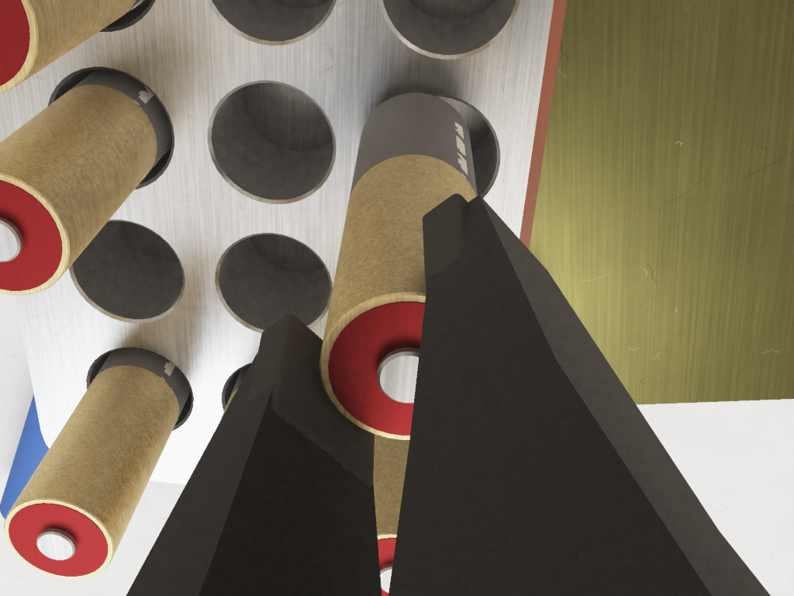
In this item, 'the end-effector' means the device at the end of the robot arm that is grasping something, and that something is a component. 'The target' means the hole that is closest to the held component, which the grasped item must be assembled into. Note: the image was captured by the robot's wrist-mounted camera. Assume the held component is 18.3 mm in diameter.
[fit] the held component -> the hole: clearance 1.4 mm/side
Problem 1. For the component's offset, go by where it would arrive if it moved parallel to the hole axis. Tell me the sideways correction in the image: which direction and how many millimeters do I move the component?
Right, 3.5 mm
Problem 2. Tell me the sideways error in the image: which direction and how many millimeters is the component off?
Left, 3.5 mm
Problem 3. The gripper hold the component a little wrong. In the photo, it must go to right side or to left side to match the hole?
Right side
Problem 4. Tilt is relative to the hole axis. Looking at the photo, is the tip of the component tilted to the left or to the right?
To the left.
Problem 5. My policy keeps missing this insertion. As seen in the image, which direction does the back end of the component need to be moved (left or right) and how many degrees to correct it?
Left, 2.8 degrees
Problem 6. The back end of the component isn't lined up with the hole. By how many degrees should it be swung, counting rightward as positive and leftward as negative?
-2.8°
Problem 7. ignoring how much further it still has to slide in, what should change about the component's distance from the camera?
make it farther
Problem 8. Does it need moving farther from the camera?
Yes.
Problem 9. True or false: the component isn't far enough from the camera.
True
